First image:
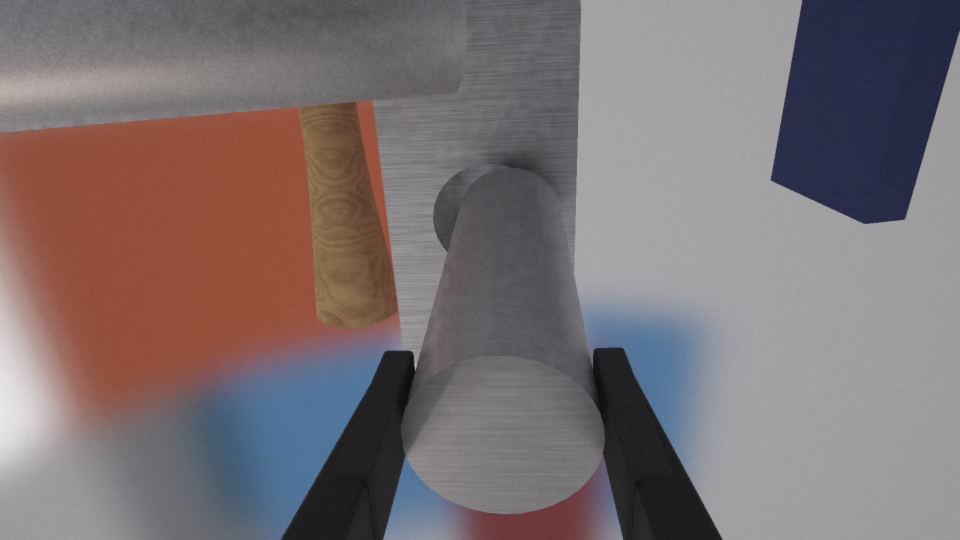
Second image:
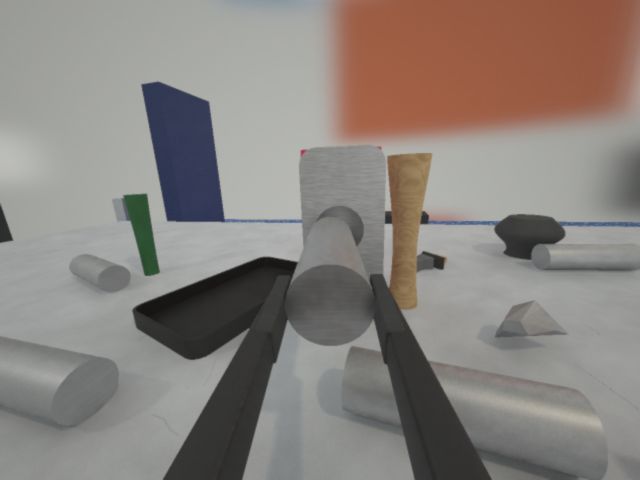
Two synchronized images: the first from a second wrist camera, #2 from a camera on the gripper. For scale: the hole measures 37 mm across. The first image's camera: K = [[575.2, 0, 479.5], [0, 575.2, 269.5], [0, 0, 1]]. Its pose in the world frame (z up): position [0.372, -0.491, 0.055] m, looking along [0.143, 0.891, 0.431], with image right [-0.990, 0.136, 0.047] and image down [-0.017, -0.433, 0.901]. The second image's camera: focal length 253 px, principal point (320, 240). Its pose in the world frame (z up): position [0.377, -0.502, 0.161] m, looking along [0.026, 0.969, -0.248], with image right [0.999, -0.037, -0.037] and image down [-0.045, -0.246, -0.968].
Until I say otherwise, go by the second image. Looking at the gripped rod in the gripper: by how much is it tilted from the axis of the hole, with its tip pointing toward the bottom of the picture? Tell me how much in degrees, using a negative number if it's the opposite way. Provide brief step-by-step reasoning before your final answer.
Tip at (330, 238)
50 mm back along its center line: (330, 261)
If it were straight, that would be at (330, 261)
The difference has a component of 0.0 px toward the bottom of the picture
At about 1.79 px/mm, that's 0.0 / 1.79 = 0.0 mm
Its tail end leans asin(0.0 / 50) = 0° that way
Answer: 0
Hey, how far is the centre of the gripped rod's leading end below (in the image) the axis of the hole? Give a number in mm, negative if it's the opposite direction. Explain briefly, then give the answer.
Tip at (330, 238), hole at (339, 230)
Gap along the axis ≈ 8.4 mm
Pushed straight in, it lands at (330, 235)
Its miss has a component of 5.2 px toward the bottom of the picture
Scale that way ≈ 1.3 px/mm
Offset = 5.2 / 1.3 = 4.0 mm
Answer: 4.0
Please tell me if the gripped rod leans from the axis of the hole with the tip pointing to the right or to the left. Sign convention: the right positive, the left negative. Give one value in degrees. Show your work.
Tip at (330, 238)
50 mm back along its center line: (330, 261)
If it were straight, that would be at (330, 261)
The difference has a component of 0.0 px to the right
At about 1.89 px/mm, that's 0.0 / 1.89 = 0.0 mm
Its tail end leans asin(0.0 / 50) = 0° that way
Answer: 0
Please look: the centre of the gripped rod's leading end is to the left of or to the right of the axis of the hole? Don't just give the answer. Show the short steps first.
Tip at (330, 238), hole at (339, 230)
Gap along the axis ≈ 8.4 mm
Pushed straight in, it lands at (330, 235)
Its miss has a component of 8.9 px to the left
Scale that way ≈ 1.33 px/mm
Offset = 8.9 / 1.33 = 6.7 mm
Answer: left
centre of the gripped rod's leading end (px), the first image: (510, 217)
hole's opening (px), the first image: (489, 219)
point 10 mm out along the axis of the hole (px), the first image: (488, 231)
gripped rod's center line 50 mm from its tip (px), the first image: (507, 293)
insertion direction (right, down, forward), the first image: [0.06, -0.43, 0.90]
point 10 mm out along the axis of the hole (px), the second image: (339, 233)
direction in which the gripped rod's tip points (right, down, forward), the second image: [0.04, -0.25, 0.97]
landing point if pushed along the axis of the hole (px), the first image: (510, 208)
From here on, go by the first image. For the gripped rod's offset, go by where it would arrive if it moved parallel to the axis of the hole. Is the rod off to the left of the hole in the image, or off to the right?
It's off to the right.
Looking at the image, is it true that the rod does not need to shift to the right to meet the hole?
Yes
